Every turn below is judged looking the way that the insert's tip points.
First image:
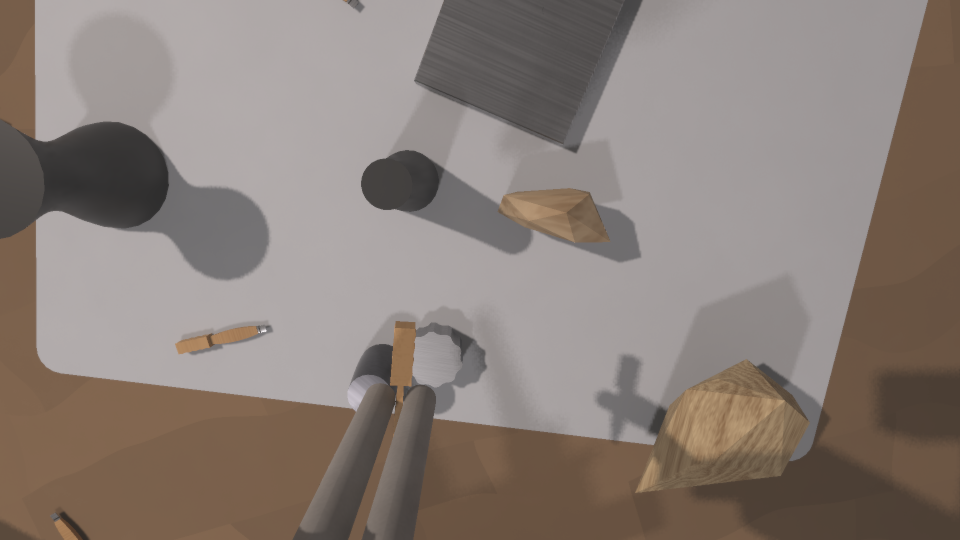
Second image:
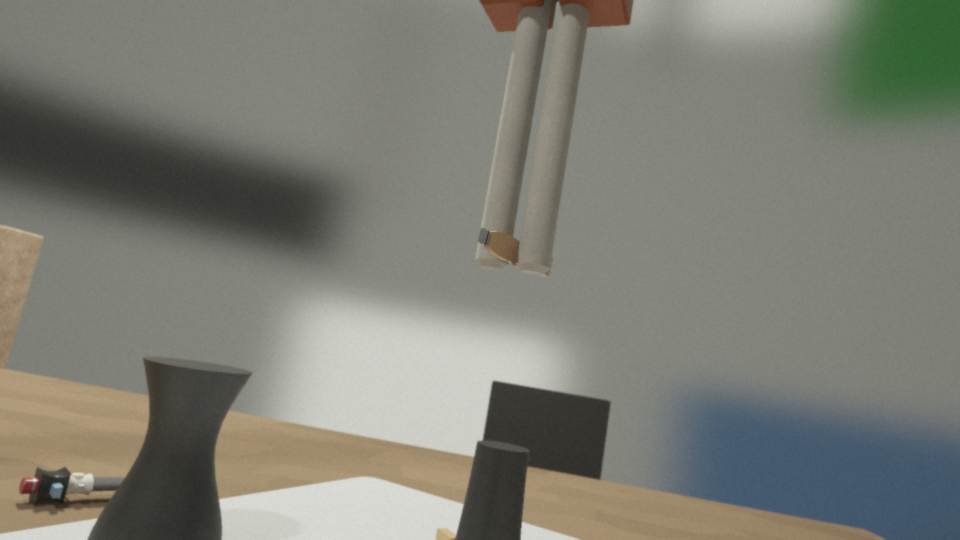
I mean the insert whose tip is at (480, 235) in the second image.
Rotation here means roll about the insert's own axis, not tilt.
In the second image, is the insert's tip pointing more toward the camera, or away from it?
Toward
